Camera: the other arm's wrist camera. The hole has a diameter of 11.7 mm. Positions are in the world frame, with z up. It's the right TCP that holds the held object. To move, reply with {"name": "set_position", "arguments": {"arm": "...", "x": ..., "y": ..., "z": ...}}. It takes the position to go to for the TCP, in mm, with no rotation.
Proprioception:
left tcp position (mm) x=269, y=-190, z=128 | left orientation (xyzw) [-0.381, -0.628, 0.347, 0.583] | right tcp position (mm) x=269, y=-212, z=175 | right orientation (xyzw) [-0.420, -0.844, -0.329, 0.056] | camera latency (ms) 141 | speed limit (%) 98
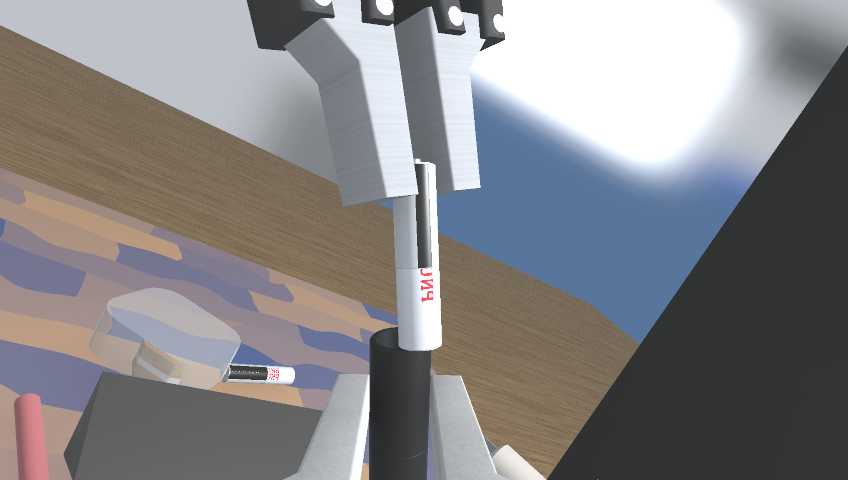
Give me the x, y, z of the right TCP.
x=269, y=-212, z=175
